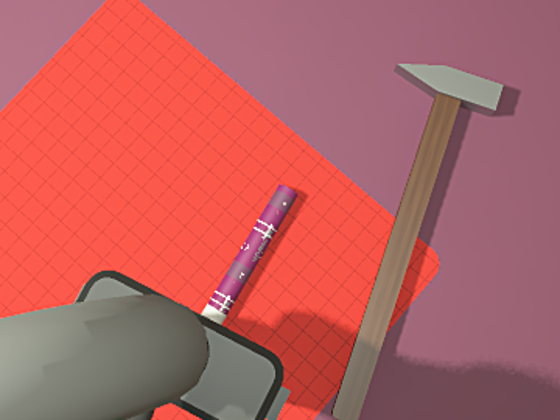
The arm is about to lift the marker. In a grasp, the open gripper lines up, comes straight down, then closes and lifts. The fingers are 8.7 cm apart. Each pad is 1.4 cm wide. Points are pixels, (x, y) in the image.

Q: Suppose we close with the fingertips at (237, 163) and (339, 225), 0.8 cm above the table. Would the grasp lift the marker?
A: Yes.
